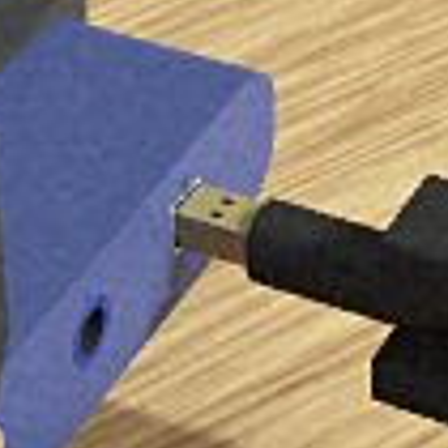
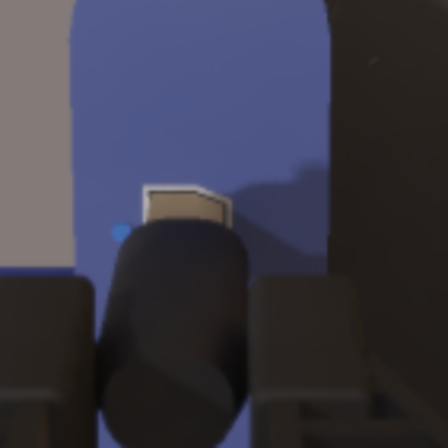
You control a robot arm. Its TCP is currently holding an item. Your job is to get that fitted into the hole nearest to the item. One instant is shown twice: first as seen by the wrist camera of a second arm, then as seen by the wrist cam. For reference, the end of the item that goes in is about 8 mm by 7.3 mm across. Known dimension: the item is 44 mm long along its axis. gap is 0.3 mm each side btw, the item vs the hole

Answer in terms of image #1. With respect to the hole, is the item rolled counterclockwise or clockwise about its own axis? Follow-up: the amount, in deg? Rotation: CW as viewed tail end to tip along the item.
0.0°
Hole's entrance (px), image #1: (185,217)
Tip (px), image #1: (187,217)
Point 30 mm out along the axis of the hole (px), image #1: (372,274)
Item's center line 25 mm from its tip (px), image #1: (342,264)
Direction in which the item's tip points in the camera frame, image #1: [-0.88, -0.27, 0.39]
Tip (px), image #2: (187,230)
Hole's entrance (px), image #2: (187,231)
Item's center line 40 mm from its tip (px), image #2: (170,388)
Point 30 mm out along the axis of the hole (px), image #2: (176,342)
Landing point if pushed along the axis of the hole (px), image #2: (187,229)
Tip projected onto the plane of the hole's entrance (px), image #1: (186,216)
